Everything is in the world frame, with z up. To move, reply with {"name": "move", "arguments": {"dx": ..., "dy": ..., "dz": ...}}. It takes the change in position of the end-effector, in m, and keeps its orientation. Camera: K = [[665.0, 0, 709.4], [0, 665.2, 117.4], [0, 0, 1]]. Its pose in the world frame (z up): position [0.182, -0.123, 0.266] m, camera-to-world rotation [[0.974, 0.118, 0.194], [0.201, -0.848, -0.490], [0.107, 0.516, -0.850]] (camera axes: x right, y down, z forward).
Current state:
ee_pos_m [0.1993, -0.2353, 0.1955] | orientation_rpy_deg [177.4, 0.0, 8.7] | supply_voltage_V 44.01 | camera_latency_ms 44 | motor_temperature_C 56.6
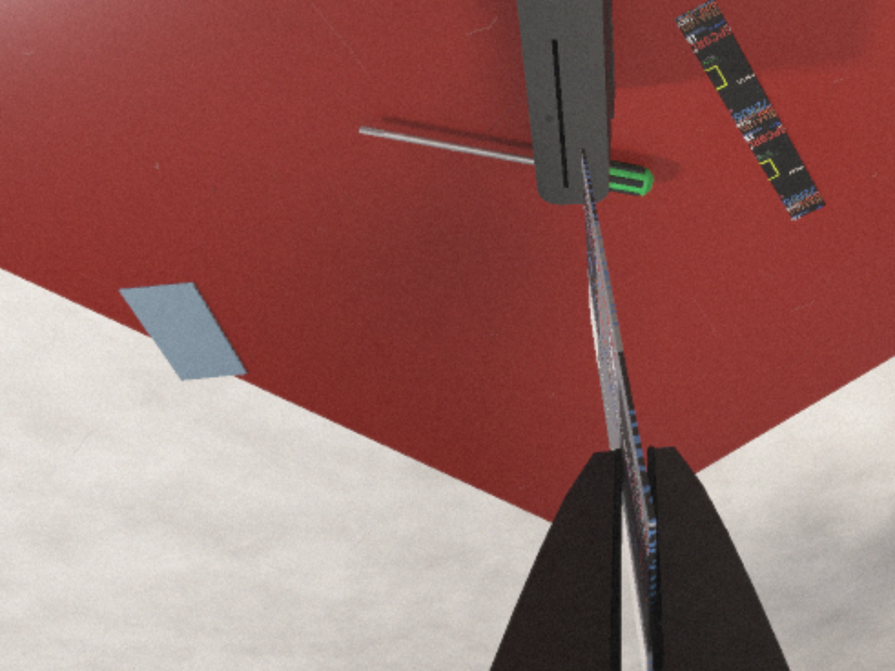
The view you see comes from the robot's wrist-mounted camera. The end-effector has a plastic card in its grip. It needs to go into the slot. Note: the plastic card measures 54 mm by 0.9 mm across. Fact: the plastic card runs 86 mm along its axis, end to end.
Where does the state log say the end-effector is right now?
[0.1993, -0.2353, 0.1955]
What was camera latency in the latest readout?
44 ms
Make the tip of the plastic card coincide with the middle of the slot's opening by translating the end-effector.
{"name": "move", "arguments": {"dx": -0.0112, "dy": 0.0012, "dz": -0.0535}}
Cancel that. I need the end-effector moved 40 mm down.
{"name": "move", "arguments": {"dx": 0.0000, "dy": 0.0000, "dz": -0.0400}}
